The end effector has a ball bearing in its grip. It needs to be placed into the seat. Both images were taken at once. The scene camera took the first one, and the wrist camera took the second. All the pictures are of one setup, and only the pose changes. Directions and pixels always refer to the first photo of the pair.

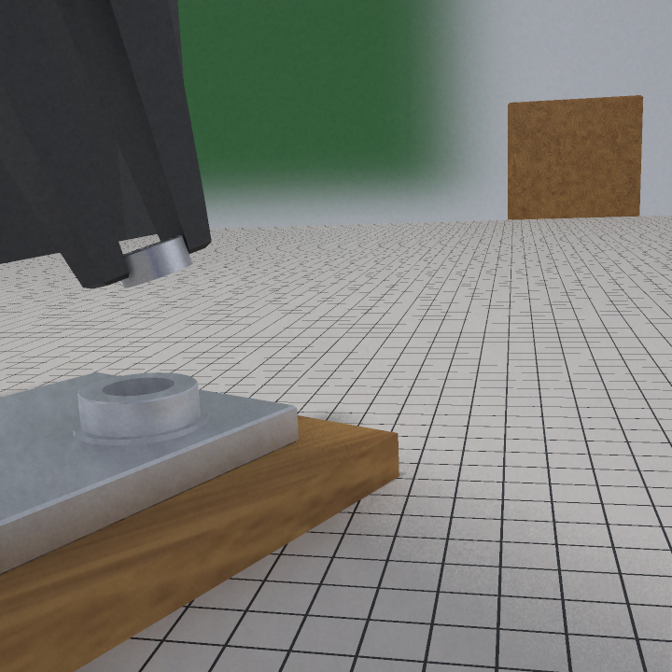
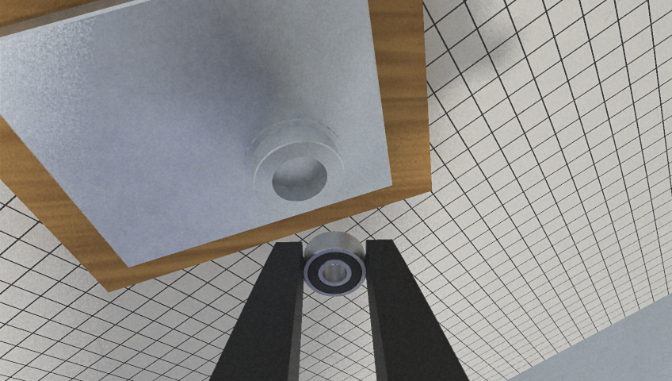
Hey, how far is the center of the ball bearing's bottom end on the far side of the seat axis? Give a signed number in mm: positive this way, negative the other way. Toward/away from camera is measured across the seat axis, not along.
-4
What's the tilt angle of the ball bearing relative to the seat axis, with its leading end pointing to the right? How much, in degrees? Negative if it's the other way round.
15.9
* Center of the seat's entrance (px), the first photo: (138, 386)
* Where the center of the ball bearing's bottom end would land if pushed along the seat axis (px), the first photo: (168, 386)
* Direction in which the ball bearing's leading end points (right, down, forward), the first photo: [0.32, 0.93, 0.21]

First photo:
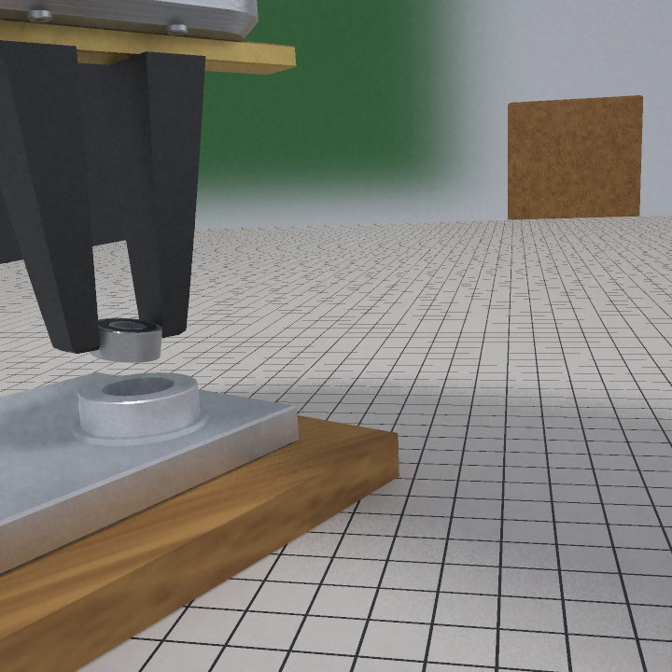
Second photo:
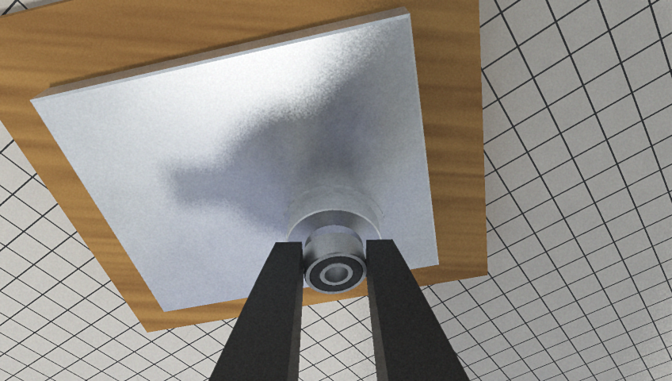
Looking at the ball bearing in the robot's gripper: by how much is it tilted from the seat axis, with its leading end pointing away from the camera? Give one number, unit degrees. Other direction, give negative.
3.1
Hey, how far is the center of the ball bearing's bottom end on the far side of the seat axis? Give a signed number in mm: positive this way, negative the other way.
4
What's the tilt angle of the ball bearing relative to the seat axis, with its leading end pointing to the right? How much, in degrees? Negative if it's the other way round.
-8.8
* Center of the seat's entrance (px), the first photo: (138, 386)
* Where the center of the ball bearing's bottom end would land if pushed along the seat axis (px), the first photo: (128, 383)
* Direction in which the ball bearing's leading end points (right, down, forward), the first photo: [-0.12, 0.97, 0.21]

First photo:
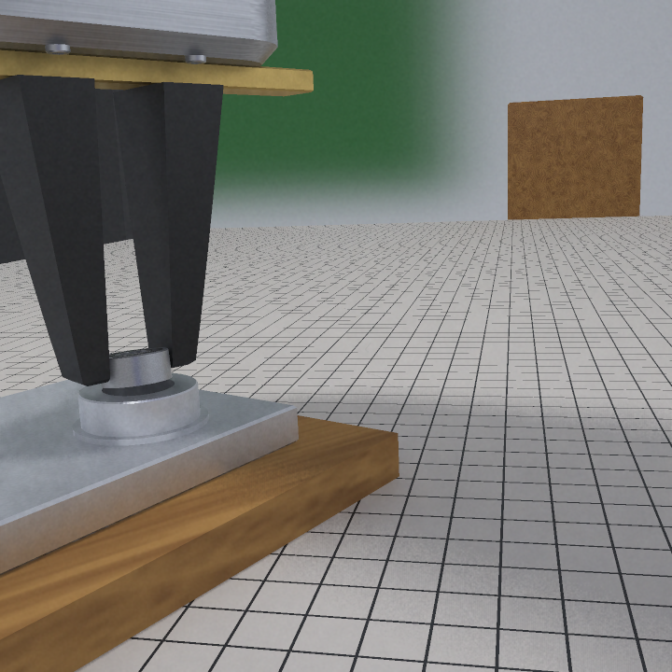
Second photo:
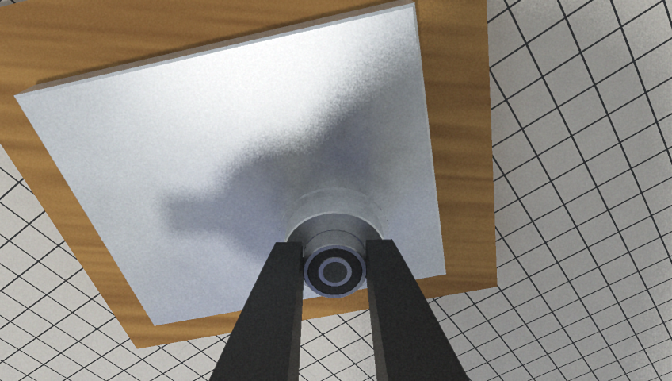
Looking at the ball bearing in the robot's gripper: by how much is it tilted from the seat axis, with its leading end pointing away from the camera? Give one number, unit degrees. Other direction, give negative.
-6.6
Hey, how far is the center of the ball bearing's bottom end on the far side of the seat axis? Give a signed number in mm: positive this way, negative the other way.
0
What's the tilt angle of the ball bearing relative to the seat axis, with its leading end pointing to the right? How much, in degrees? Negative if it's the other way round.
2.5
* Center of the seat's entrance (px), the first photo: (138, 386)
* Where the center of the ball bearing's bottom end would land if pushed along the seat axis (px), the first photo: (137, 386)
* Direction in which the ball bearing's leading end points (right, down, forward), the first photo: [0.11, 0.99, 0.10]

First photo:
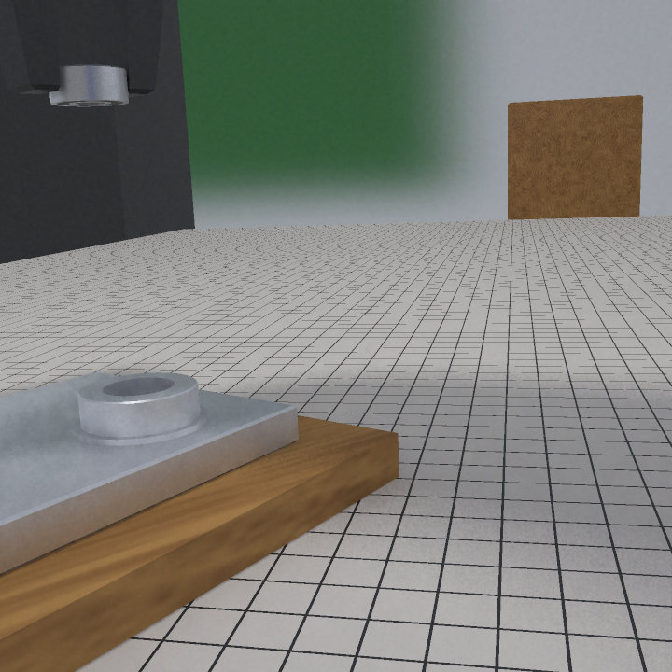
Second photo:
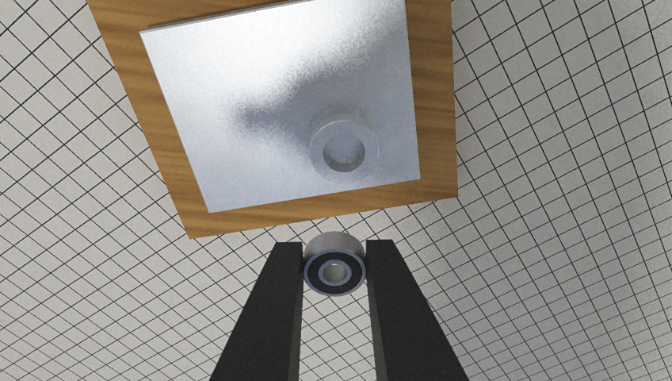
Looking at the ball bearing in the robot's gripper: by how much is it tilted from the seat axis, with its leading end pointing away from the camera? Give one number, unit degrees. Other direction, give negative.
0.0
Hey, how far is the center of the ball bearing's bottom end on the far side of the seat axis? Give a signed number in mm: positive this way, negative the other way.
-2
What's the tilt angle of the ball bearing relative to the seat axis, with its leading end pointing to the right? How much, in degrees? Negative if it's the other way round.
0.0
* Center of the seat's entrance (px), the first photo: (138, 386)
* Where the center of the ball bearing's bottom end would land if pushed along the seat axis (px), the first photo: (118, 390)
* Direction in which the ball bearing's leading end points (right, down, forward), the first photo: [0.04, 0.98, 0.20]

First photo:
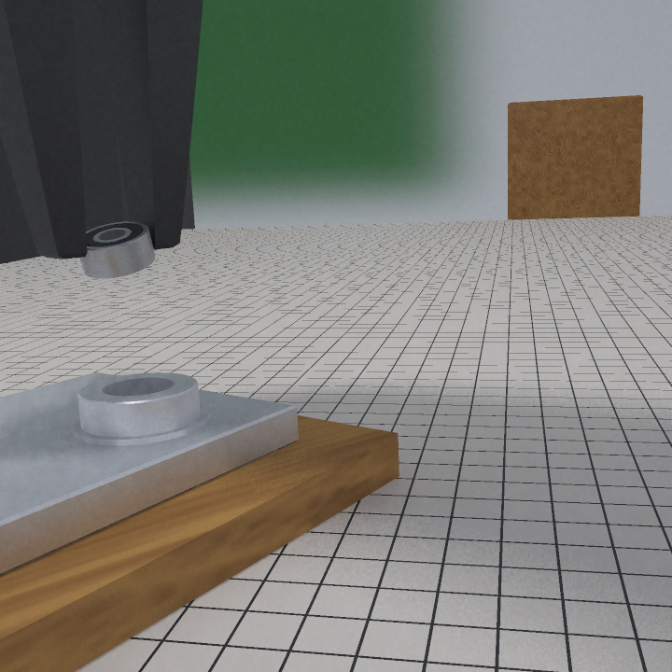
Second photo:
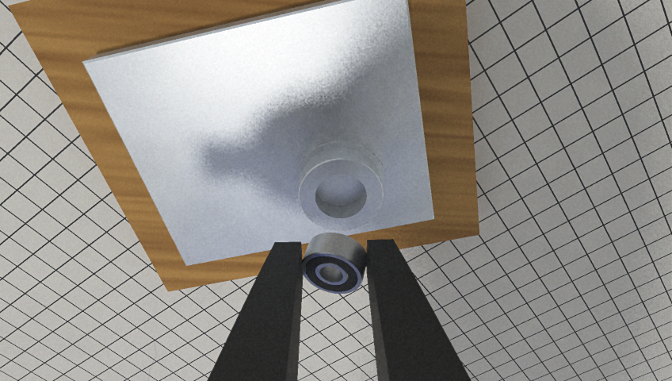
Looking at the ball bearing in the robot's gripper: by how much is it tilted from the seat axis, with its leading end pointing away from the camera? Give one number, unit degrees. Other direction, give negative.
16.0
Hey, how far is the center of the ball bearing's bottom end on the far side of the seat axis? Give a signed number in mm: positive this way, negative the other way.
-1
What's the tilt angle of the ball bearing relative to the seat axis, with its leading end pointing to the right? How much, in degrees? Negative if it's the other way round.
8.2
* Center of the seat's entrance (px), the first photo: (138, 386)
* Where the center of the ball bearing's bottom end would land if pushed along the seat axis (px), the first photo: (131, 387)
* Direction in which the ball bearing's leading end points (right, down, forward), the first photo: [0.10, 0.87, 0.48]

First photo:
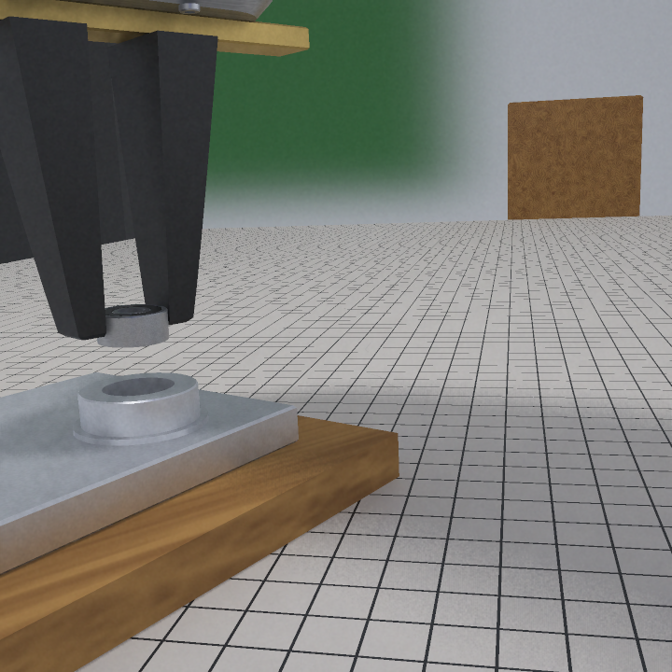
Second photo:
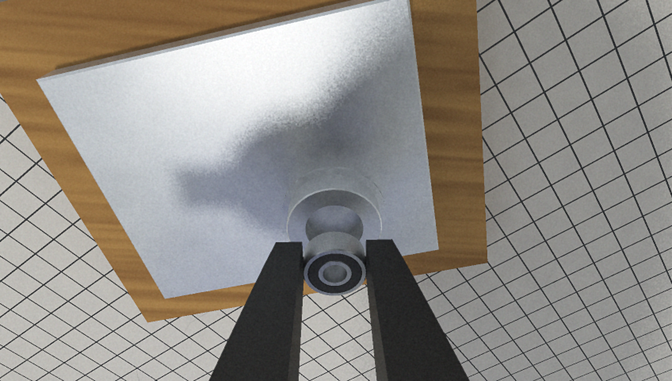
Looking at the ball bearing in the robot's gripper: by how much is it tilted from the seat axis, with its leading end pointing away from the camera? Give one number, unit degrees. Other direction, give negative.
1.7
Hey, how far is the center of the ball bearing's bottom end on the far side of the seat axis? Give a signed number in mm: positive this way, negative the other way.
0
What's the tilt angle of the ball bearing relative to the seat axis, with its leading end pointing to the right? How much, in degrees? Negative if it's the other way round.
-1.0
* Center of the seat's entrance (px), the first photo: (138, 386)
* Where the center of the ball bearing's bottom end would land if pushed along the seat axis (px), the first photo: (138, 386)
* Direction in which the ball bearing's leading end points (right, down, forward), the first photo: [0.02, 0.97, 0.22]
